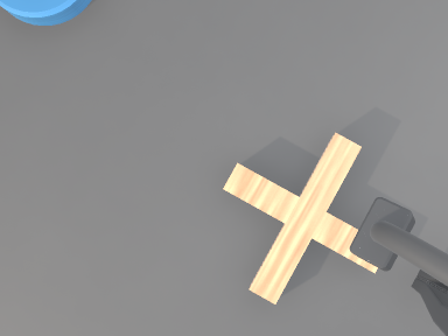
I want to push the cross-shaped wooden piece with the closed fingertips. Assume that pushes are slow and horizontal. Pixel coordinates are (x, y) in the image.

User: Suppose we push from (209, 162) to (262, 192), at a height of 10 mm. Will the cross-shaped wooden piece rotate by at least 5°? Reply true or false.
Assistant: false
